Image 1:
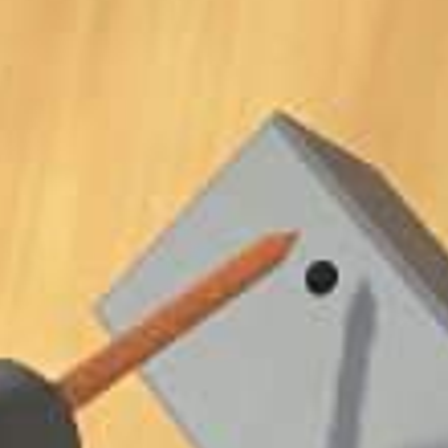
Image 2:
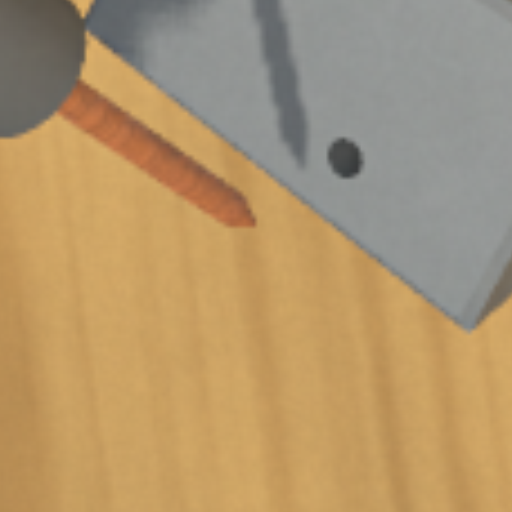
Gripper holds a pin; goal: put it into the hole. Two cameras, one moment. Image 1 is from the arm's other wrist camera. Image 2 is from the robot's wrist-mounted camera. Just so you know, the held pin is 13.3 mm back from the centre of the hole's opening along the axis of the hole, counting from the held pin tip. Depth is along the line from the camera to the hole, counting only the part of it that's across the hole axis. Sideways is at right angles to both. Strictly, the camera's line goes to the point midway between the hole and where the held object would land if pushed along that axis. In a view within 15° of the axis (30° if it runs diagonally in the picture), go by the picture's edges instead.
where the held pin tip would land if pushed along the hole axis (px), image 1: (351, 258)
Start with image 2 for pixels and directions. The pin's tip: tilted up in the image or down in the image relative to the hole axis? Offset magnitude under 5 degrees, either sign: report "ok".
down
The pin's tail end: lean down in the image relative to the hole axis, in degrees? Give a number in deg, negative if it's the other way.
-27.7
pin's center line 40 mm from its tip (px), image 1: (37, 415)
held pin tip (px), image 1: (297, 233)
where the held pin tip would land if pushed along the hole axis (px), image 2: (322, 183)
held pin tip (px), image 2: (254, 224)
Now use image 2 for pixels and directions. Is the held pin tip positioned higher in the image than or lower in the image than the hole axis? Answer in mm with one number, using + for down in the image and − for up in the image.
+0.9
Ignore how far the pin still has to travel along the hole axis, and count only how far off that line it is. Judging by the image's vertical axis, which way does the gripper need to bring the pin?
Up
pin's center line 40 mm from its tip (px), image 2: (30, 69)
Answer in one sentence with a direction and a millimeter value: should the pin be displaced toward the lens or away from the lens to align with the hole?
It should be displaced 3.8 mm toward the lens.
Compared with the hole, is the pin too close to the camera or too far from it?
Too far
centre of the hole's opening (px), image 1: (321, 278)
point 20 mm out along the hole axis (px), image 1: (234, 241)
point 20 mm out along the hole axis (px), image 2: (241, 220)
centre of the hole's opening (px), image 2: (345, 158)
